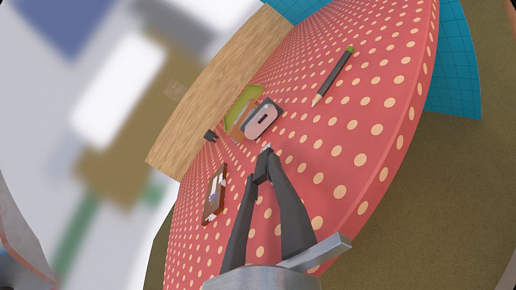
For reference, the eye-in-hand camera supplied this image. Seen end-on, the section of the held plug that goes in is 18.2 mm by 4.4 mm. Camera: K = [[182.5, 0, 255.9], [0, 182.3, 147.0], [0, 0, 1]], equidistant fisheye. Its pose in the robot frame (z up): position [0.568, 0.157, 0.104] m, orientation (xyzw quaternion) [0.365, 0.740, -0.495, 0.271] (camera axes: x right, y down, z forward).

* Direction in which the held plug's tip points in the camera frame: [0.15, -0.67, 0.73]
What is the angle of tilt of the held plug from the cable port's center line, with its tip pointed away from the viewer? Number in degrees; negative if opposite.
-9
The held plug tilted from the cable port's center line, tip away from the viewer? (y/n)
No
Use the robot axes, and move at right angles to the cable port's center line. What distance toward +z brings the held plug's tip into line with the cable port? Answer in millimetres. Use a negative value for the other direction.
0.0
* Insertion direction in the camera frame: [-0.03, -0.53, 0.84]
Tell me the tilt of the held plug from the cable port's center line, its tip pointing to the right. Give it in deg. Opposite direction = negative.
12
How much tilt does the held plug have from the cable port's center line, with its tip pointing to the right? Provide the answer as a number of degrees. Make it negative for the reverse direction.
12
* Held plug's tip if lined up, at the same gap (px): (266, 147)
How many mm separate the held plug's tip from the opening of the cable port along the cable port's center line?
Hard to tell at this size: probably 72 to 100 mm. A closer look would settle it.
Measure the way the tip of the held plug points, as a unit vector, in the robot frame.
[-0.60, -0.80, -0.02]
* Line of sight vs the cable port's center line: 24°
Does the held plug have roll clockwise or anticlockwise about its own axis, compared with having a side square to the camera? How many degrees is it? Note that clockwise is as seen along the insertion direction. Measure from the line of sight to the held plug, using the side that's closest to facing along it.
Clockwise, 33°
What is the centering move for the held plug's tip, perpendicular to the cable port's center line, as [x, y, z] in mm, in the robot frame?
[-0.1, 0.0, 0.0]
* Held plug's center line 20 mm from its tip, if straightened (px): (268, 157)
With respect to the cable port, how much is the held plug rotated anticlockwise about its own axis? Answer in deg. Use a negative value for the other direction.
2
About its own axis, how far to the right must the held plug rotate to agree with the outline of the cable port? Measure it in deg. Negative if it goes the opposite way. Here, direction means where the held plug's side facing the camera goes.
2
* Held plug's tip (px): (266, 147)
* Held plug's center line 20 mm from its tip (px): (264, 160)
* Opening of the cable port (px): (262, 118)
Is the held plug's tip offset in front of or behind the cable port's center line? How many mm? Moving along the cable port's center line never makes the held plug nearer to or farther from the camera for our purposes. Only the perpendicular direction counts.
0.0 mm
